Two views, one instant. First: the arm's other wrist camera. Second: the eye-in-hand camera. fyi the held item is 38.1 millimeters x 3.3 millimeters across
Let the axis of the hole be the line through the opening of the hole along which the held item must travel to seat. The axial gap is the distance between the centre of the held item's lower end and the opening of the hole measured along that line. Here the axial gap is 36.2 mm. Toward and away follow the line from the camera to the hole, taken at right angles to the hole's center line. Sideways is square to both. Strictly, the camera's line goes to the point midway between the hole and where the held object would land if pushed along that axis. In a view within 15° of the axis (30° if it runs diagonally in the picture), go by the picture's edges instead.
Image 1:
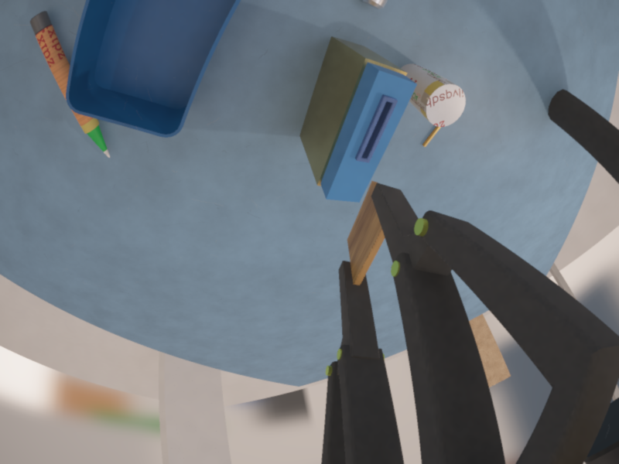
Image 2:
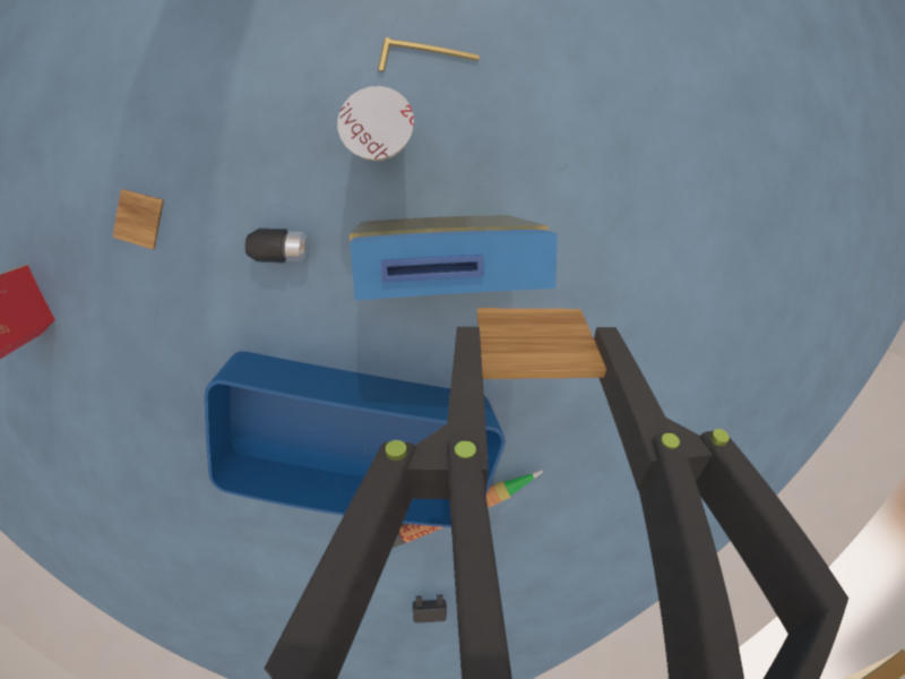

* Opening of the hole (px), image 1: (376, 131)
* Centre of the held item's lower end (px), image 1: (361, 212)
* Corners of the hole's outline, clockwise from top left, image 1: (386, 101), (392, 103), (367, 159), (361, 158)
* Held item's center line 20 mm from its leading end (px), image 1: (367, 234)
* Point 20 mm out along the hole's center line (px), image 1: (390, 149)
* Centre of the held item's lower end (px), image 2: (529, 311)
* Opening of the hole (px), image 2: (433, 268)
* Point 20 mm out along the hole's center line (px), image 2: (437, 278)
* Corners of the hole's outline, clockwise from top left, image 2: (386, 267), (478, 261), (478, 271), (387, 276)
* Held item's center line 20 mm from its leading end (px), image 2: (537, 344)
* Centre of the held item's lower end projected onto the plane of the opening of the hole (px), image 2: (504, 288)
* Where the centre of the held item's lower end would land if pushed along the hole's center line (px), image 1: (342, 172)
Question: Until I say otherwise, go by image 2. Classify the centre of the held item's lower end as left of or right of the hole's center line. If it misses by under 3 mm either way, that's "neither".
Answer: Right
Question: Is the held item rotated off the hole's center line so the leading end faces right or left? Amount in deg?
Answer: 8.3° right
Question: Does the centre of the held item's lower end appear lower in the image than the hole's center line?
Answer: Yes
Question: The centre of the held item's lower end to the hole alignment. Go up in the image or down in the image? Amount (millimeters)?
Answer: 9.4 mm up
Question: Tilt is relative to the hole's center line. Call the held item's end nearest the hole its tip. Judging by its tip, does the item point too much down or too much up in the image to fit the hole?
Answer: up
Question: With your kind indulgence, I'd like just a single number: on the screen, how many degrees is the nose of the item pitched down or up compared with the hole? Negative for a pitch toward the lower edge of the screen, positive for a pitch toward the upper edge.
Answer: +15.2°
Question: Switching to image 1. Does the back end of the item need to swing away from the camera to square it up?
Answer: Yes
